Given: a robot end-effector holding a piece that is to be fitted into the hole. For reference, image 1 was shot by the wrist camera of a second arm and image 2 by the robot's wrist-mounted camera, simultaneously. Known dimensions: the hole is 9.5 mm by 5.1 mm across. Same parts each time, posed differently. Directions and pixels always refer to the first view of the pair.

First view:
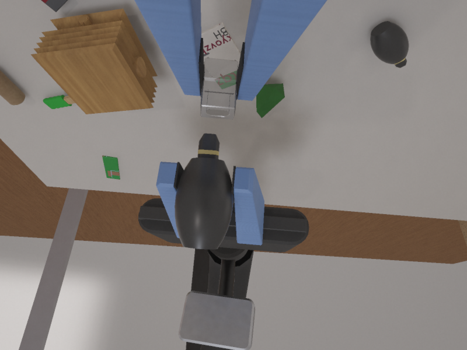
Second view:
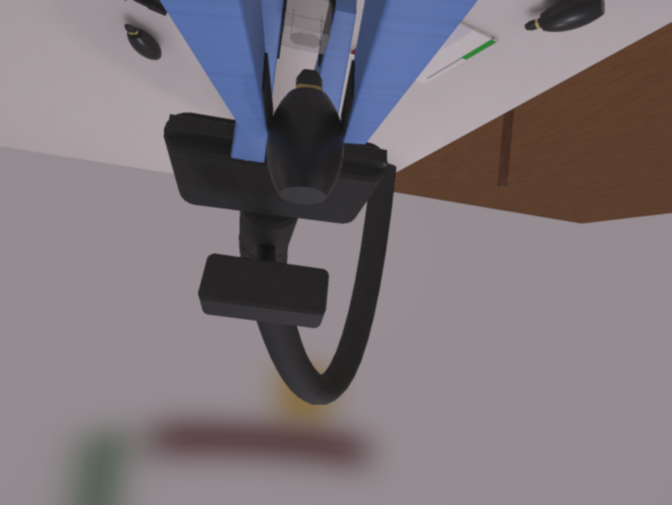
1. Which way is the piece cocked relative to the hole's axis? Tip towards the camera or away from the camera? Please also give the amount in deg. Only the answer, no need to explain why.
8.7 degrees towards

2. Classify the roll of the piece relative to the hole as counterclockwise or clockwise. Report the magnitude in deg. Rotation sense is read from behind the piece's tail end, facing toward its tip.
4.7 degrees counterclockwise

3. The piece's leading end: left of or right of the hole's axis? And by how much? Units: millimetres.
2.4 mm left

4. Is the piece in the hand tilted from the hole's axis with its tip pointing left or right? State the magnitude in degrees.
0.4 degrees right
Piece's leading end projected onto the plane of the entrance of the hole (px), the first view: [211, 111]

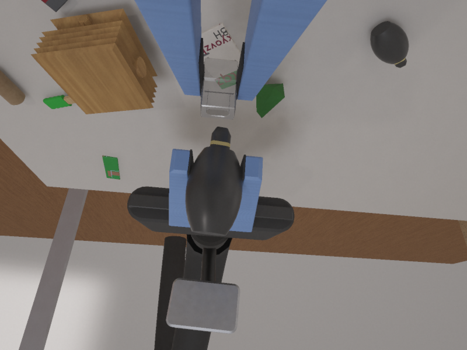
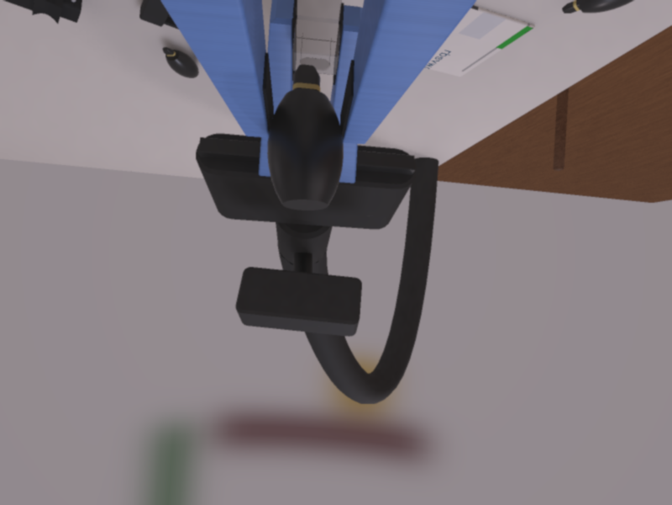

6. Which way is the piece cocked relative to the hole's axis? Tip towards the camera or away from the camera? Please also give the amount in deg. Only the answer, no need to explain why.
0.3 degrees away

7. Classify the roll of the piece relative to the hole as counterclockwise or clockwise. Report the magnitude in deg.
4.8 degrees clockwise

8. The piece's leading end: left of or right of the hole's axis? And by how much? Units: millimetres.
2.4 mm right

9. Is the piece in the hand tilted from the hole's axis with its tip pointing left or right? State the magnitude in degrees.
3.0 degrees right
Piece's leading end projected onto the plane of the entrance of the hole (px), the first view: [222, 118]
